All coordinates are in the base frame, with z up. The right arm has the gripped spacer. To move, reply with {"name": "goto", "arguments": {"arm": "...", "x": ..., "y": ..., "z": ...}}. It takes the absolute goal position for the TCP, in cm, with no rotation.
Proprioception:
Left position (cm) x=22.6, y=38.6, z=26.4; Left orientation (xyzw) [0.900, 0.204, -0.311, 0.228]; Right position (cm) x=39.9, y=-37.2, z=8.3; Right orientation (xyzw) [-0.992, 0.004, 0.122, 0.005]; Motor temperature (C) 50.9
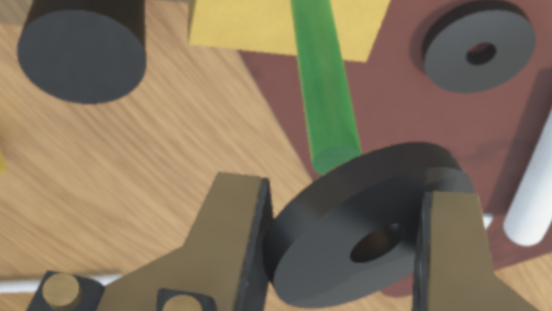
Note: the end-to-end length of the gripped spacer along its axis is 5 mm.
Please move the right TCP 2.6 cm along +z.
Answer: {"name": "goto", "arguments": {"arm": "right", "x": 39.9, "y": -37.2, "z": 10.9}}

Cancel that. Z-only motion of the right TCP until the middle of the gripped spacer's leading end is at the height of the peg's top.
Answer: {"name": "goto", "arguments": {"arm": "right", "x": 39.9, "y": -37.2, "z": 6.7}}
